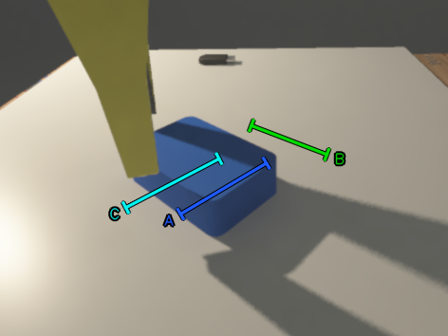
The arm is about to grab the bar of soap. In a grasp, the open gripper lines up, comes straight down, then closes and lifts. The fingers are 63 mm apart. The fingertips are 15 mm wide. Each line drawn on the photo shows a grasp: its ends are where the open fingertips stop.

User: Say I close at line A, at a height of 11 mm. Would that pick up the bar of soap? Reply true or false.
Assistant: true
